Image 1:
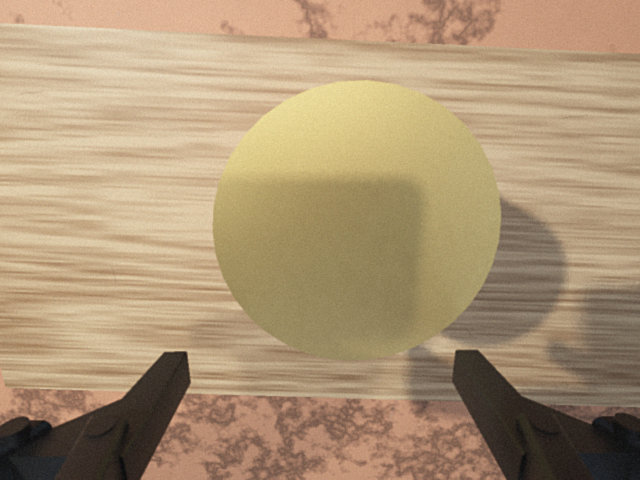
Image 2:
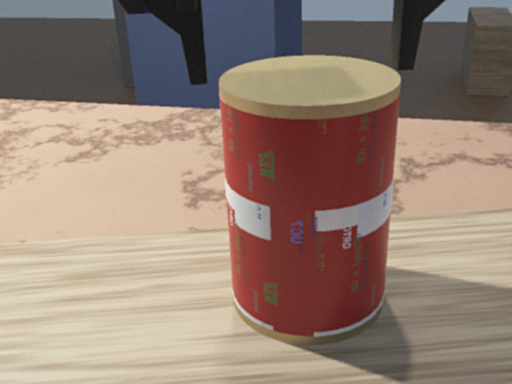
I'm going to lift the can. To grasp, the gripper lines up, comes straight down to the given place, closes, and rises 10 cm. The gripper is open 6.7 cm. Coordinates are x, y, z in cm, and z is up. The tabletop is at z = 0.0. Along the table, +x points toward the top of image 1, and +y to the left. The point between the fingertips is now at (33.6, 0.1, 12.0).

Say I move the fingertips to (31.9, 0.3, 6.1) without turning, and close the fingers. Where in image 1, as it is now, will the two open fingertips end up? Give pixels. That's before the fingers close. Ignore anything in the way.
(234, 318) and (392, 317)

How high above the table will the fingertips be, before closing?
6.1 cm

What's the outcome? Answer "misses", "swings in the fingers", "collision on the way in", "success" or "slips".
misses

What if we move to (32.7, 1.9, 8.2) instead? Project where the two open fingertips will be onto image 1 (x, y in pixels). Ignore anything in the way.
(176, 326) and (361, 325)

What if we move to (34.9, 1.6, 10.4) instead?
(149, 295) and (383, 293)

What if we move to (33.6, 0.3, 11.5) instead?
(188, 354) and (437, 352)

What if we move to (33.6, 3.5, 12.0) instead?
(54, 368) and (319, 366)
